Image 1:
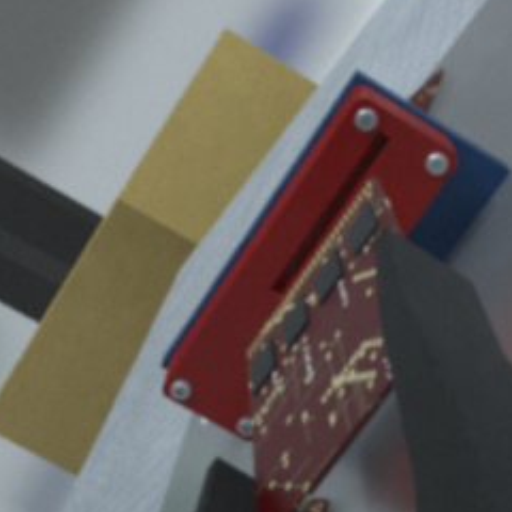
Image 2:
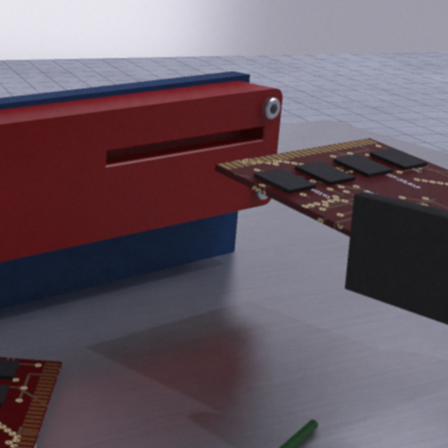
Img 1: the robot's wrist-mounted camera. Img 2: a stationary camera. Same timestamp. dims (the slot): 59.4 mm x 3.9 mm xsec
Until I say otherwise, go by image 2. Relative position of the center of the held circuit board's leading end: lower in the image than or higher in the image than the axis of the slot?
higher
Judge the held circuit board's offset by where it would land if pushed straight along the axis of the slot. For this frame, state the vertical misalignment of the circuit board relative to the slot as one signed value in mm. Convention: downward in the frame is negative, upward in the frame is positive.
+5 mm
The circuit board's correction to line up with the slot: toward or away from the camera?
Away
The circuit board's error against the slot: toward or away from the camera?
Toward
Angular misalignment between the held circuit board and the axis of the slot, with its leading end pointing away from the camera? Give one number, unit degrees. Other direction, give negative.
-3.0
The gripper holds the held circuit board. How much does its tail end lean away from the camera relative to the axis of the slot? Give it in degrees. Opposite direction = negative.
3.0
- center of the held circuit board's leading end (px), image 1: [310, 266]
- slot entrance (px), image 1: [329, 216]
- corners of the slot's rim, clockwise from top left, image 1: [379, 132], [390, 139], [281, 296], [270, 289]
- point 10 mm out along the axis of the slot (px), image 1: [329, 230]
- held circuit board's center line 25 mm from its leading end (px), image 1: [322, 324]
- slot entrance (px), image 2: [189, 145]
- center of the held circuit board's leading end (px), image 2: [296, 153]
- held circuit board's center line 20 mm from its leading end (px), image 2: [358, 180]
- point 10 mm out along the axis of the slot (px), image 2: [214, 152]
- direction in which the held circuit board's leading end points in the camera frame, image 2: [-0.58, -0.44, 0.69]
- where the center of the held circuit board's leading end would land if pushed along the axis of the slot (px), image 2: [190, 125]
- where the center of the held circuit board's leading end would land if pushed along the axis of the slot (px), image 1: [312, 207]
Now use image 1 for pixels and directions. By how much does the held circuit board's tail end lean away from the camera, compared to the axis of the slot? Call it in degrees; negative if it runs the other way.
3.8
